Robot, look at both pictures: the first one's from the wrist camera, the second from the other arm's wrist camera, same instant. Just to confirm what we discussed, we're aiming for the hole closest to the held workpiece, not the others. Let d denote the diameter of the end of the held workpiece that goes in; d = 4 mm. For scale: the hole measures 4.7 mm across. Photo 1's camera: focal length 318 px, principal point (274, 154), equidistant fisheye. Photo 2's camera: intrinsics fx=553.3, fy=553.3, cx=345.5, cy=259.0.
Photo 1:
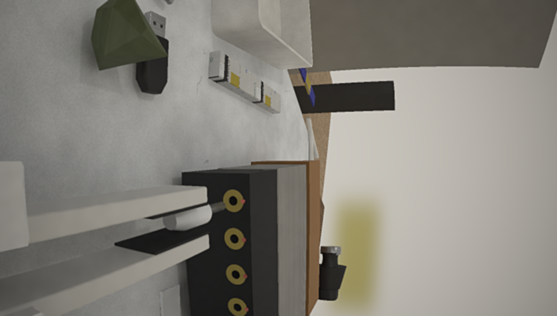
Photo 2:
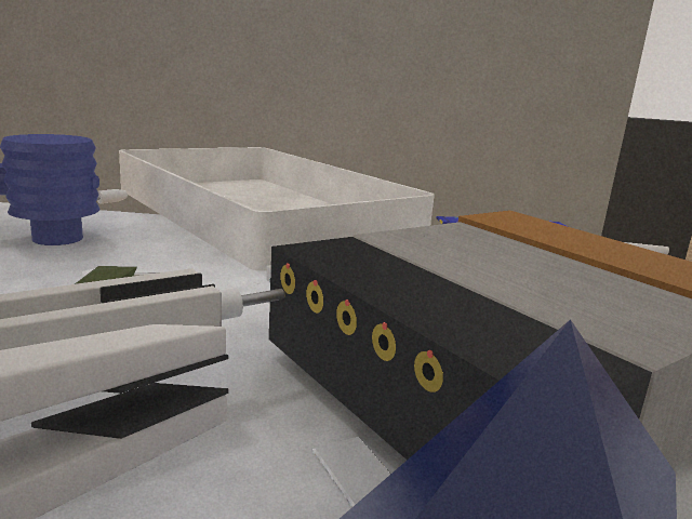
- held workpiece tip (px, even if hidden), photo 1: (222, 205)
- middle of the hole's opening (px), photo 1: (233, 200)
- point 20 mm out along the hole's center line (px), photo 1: (211, 207)
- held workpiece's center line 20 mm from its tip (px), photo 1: (198, 212)
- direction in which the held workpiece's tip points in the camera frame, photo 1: [0.34, 0.00, 0.94]
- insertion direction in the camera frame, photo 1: [0.34, 0.00, 0.94]
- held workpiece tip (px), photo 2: (283, 293)
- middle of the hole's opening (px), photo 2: (287, 279)
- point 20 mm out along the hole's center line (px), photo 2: (236, 287)
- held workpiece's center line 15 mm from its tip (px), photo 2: (244, 300)
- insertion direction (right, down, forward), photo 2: [0.82, -0.12, 0.56]
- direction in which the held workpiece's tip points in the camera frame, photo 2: [0.82, -0.12, 0.56]
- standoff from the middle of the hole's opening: 2.8 mm
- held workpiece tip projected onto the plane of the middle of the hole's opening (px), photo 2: (290, 292)
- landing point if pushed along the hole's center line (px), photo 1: (225, 204)
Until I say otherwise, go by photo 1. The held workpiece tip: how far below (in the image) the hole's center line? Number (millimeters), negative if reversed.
0.7
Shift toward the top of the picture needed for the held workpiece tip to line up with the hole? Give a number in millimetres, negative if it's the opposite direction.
0.7
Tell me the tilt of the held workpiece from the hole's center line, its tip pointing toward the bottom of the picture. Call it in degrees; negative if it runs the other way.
0
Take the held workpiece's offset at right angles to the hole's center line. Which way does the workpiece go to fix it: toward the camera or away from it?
Toward the camera, 4.7 mm.
